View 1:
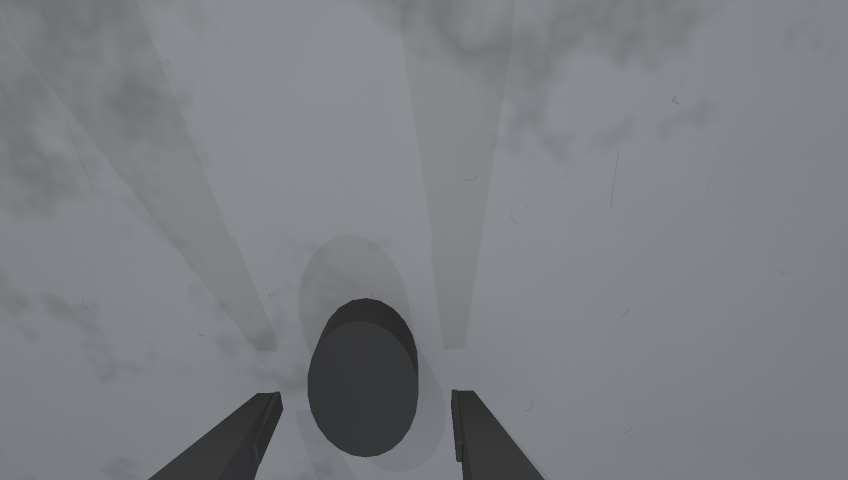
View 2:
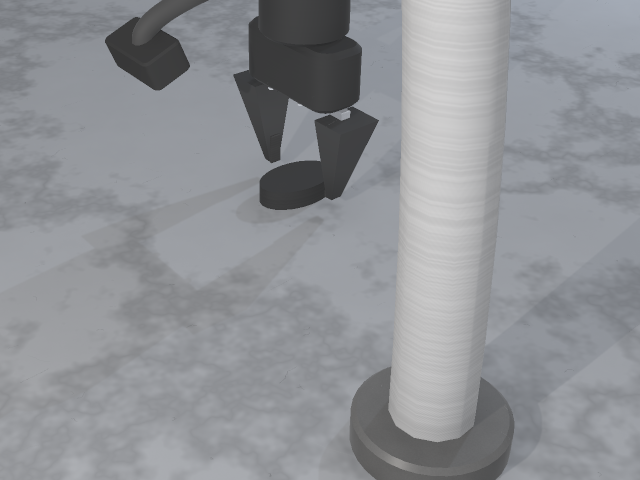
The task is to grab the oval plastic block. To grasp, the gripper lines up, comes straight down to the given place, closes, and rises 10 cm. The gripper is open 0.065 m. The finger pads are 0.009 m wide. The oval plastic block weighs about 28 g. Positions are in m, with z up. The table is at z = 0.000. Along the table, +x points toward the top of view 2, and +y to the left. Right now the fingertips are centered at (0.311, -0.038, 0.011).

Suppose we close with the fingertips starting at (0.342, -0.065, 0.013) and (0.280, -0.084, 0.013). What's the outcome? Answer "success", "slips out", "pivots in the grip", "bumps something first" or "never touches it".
never touches it
